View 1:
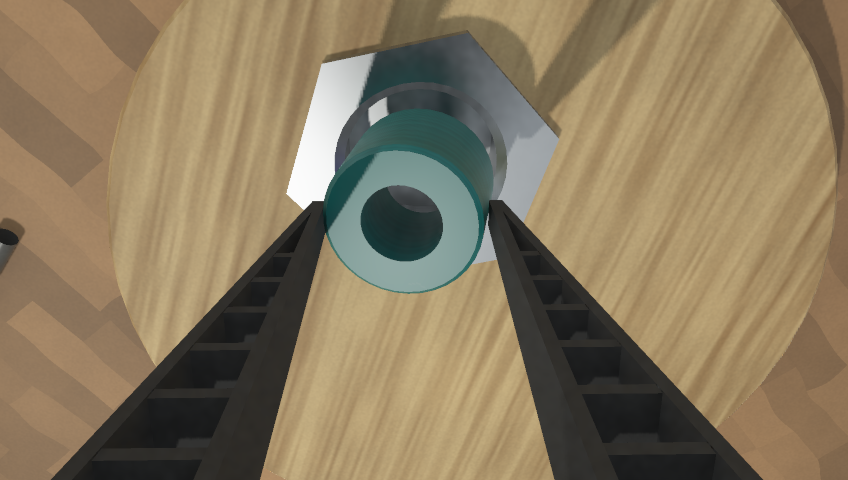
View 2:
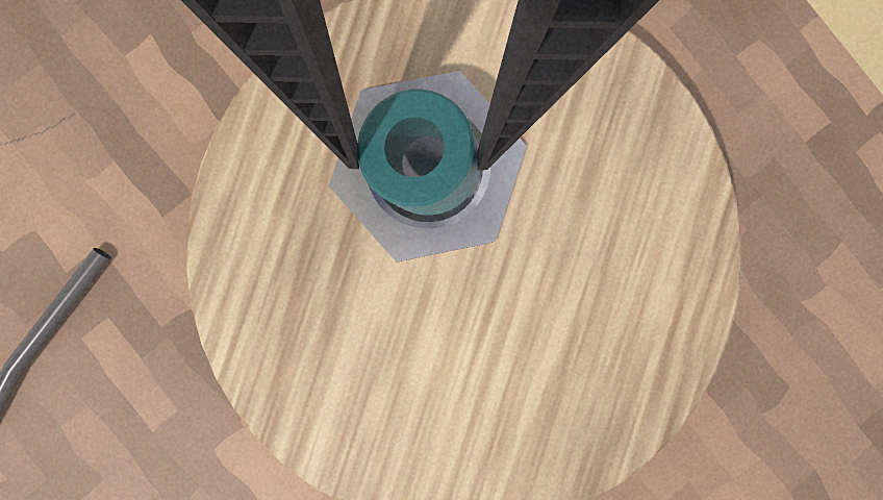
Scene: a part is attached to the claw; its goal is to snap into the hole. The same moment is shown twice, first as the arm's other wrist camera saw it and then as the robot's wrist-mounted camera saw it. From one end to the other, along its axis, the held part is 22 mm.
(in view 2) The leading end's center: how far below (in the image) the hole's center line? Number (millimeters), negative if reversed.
0.1
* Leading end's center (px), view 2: (428, 162)
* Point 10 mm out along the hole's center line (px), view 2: (428, 160)
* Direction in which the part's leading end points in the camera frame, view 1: [0.16, -0.43, 0.89]
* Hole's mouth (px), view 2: (428, 165)
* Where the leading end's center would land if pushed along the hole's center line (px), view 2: (428, 166)
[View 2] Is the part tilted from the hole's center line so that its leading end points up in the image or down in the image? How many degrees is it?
1 degree down
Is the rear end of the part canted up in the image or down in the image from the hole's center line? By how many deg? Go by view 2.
1 degree up
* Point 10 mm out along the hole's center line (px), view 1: (421, 185)
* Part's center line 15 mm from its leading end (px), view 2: (419, 152)
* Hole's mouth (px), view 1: (420, 166)
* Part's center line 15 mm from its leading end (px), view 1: (408, 208)
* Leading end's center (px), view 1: (421, 178)
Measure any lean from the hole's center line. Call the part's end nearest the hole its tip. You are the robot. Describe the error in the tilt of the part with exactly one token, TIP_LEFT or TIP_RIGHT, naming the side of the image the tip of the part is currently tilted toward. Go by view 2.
TIP_RIGHT
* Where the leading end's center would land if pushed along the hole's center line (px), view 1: (421, 167)
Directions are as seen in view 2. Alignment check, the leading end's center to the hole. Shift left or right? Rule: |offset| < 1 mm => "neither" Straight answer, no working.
neither
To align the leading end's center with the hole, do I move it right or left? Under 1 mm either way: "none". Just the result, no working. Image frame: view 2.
none
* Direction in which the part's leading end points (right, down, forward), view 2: [0.14, 0.04, 0.99]
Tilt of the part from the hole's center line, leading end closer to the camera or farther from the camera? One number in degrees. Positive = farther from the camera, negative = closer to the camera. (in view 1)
1
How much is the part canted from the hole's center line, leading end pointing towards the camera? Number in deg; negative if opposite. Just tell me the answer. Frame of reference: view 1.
-1
